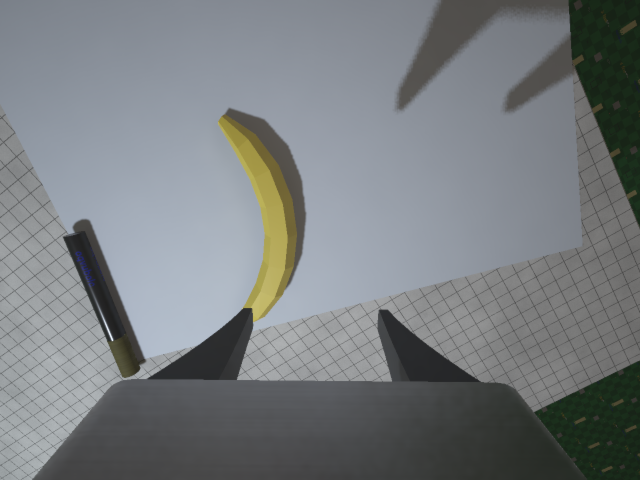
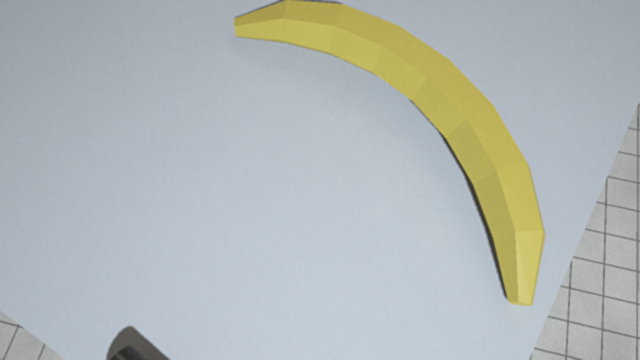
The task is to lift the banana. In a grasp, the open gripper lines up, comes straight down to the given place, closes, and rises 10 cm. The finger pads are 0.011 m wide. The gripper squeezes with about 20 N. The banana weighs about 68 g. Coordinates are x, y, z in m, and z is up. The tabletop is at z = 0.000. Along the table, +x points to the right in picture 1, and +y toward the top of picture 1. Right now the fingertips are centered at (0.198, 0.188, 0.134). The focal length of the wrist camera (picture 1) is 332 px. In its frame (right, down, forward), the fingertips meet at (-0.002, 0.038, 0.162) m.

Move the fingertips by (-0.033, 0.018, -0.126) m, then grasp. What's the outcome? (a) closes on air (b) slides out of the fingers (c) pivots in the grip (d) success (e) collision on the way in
d

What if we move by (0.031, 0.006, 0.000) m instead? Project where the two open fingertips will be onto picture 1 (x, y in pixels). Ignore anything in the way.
(316, 306) and (441, 307)

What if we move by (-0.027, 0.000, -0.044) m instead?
(222, 280) and (321, 281)

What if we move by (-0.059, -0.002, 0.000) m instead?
(132, 321) and (257, 322)

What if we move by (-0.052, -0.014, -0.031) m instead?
(175, 312) and (278, 313)
